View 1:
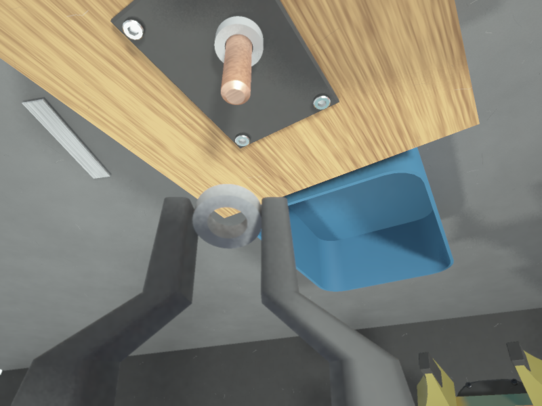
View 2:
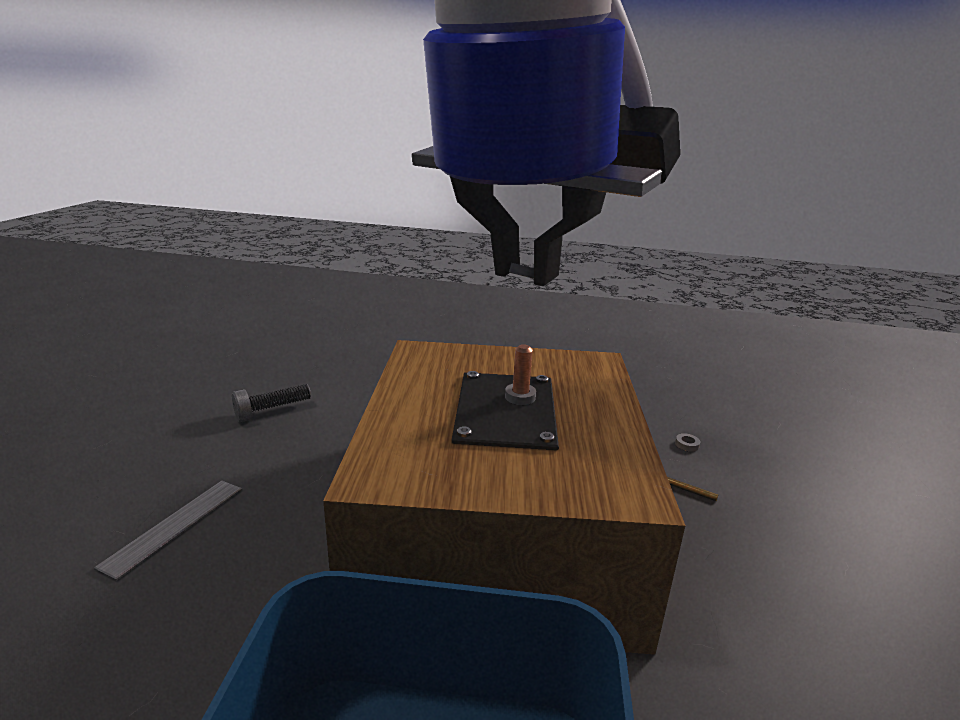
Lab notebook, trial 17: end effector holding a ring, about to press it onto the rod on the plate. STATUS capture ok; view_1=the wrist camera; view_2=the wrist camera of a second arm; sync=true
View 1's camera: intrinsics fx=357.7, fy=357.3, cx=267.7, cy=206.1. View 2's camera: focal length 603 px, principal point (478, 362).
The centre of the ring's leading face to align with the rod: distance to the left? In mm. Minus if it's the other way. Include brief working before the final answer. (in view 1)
Leading end at (229, 210), rod at (235, 96)
Gap along the axis ≈ 38.1 mm
Pushed straight on, it lands at (236, 106)
Its miss has a component of 1.5 px to the right
Scale that way ≈ 3.35 px/mm
Offset = 1.5 / 3.35 = 0.4 mm
=> 0.4

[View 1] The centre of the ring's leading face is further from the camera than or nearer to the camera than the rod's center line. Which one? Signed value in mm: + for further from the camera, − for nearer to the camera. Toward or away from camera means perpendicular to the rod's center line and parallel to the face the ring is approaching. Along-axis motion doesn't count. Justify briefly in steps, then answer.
View 1: leading end at (229, 210), rod at (235, 96)
View 2: leading end at (525, 276), rod at (524, 346)
Let g be the gap along the axis, d the offset away from view 1's camera, and s the offset to the right in view 1
s ≈ 0.4 mm
In view 1 it looks 26.9 mm out along the axis: 0.63 g + 0.78 d = 26.9
In view 2 it looks 33.6 mm out along the axis: 0.92 g - 0.31 d - 0.24 s = 33.6
Solving: g = 37.9 mm, d = 3.9 mm
=> 3.9

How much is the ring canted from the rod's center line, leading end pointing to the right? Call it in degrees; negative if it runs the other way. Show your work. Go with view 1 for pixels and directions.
Leading end at (229, 210)
10 mm back along its center line: (225, 238)
If it were straight, that would be at (226, 247)
The difference has a component of 1.5 px to the left
At about 4.44 px/mm, that's 1.5 / 4.44 = 0.3 mm
Its back end leans asin(0.3 / 10) = 2° that way, so its leading end points to the right
=> 2

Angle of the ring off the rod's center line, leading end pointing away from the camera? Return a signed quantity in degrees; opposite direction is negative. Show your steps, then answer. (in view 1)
If it were straight, the ring would be seen about 57° from end-on
It's seen about 38° from end-on
Its back end leans 57 - 38 = 19° nearer to the camera, so its leading end points further from the camera
=> 19
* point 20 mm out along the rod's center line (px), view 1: (231, 146)
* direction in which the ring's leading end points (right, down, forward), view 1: [-0.01, -0.60, 0.80]
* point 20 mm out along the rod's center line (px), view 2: (527, 309)
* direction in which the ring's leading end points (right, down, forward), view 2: [-0.23, 0.96, 0.17]
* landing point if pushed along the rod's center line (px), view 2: (520, 348)

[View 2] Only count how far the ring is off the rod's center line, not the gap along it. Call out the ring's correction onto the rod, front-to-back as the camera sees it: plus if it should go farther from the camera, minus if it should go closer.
+3.2 mm

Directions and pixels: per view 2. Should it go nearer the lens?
No
